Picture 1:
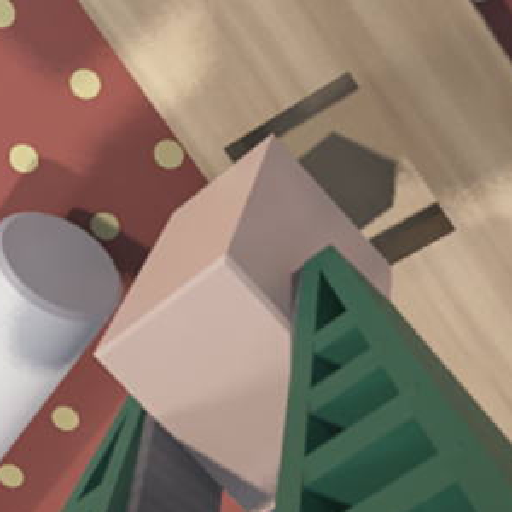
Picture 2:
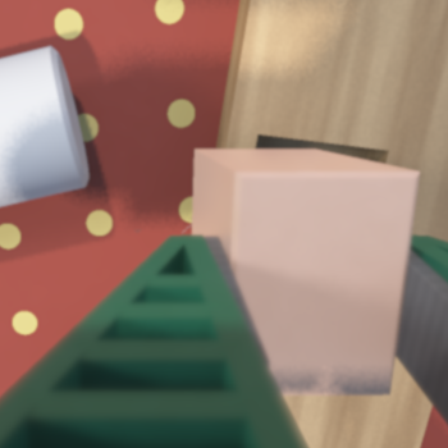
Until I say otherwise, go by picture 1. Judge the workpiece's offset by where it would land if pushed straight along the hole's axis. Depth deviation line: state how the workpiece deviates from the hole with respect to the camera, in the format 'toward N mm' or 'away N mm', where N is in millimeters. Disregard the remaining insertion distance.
away 10.0 mm
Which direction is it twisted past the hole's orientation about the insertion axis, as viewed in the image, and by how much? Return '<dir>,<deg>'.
counterclockwise,7
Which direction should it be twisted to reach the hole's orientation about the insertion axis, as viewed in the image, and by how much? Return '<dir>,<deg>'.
clockwise,7
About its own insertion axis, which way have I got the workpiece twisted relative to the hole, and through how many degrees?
Counterclockwise, through 7 degrees.
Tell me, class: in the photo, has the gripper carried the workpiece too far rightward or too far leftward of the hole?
It has carried it too far leftward.
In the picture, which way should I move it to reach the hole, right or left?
right
